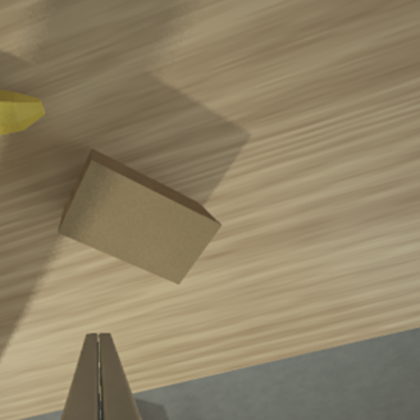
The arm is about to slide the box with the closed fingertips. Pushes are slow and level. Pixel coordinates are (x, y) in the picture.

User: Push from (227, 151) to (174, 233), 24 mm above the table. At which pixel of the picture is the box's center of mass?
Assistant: (134, 215)

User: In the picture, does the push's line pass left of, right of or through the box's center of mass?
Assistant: Right of it

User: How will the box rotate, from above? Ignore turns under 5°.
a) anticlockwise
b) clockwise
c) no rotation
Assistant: b
